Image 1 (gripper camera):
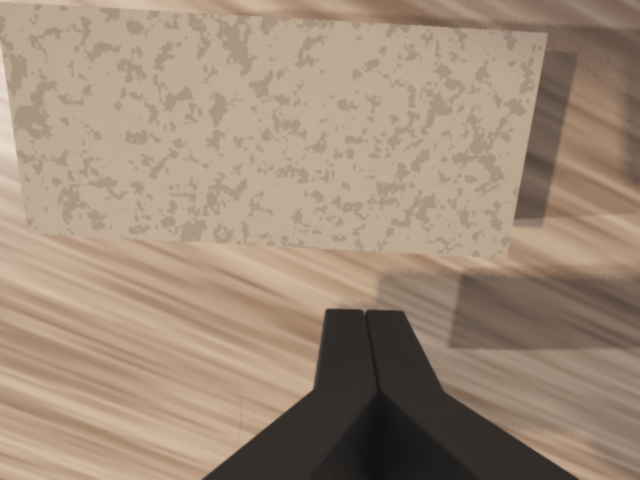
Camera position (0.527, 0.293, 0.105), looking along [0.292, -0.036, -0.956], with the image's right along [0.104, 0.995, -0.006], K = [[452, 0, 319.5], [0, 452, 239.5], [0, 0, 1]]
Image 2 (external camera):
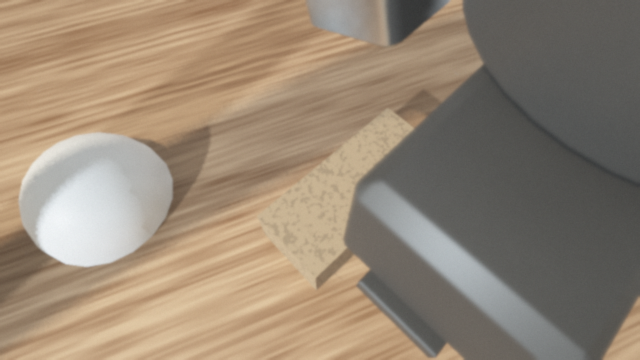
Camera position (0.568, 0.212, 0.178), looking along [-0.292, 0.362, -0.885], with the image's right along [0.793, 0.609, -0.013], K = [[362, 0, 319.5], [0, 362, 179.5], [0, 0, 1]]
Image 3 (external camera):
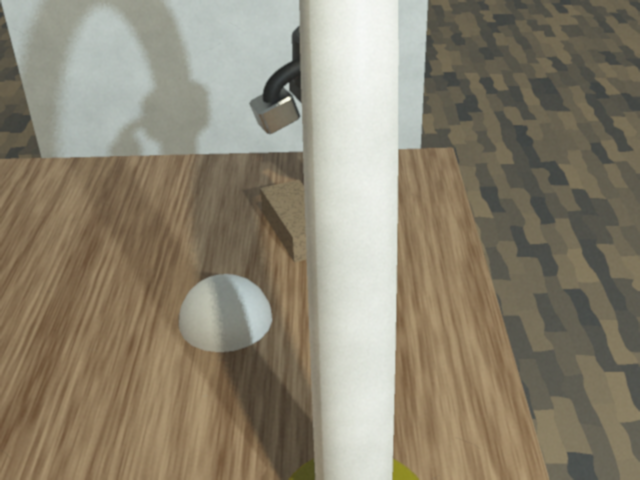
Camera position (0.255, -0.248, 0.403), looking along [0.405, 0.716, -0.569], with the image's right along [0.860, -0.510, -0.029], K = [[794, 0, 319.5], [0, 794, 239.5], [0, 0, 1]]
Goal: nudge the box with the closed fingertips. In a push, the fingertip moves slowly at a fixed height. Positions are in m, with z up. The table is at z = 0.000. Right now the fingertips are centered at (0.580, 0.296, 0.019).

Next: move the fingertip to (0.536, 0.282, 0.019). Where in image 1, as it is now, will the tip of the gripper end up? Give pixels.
(270, 154)

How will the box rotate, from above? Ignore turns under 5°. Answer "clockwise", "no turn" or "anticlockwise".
no turn
